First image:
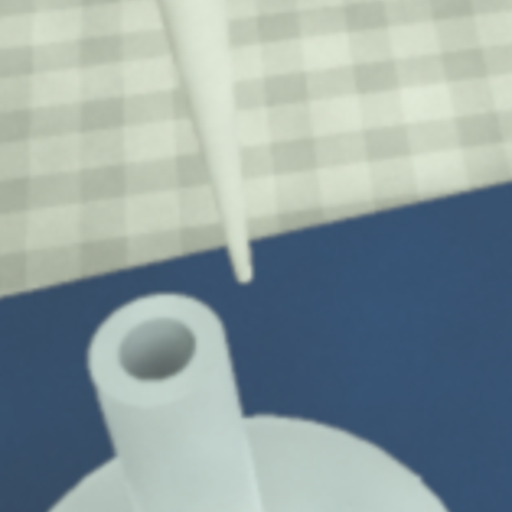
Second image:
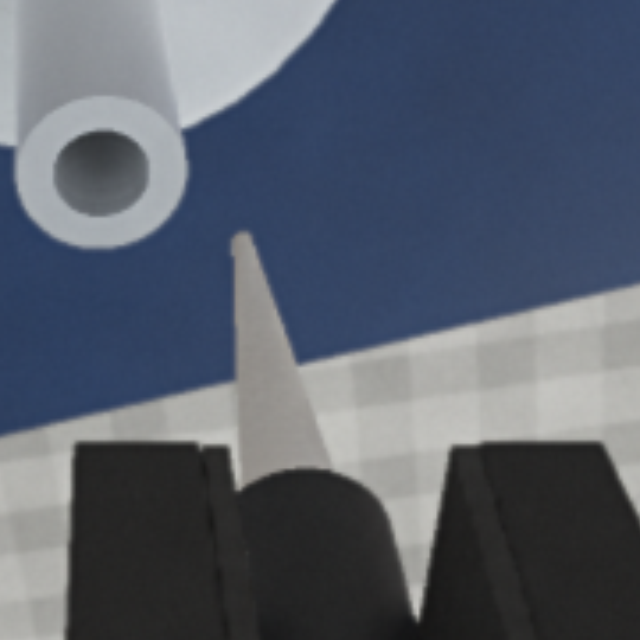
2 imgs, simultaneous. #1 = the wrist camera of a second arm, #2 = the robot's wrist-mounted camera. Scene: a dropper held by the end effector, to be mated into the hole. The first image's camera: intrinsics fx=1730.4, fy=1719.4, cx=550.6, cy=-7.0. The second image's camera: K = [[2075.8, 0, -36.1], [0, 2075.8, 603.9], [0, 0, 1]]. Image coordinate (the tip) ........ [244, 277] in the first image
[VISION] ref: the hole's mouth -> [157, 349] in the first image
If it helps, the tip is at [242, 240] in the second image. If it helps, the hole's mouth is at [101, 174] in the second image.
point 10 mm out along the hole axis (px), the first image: [140, 287]
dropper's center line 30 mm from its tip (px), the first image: [196, 27]
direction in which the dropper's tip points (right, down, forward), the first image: [0.02, 0.79, 0.61]
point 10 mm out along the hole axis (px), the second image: [107, 242]
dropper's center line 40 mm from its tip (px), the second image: [298, 539]
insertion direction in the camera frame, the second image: [0.01, -0.65, 0.76]
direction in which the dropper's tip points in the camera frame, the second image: [0.03, -0.57, 0.82]
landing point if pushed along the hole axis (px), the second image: [228, 167]
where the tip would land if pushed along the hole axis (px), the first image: [257, 343]

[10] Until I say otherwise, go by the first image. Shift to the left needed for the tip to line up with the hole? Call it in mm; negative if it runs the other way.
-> 9

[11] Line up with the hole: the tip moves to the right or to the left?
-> left

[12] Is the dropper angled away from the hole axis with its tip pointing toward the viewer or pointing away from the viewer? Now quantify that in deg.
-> toward, 6°

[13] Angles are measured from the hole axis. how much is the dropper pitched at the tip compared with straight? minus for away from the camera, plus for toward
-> +6°

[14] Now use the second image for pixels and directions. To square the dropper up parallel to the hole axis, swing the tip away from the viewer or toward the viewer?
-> toward

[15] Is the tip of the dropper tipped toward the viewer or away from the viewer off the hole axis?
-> away
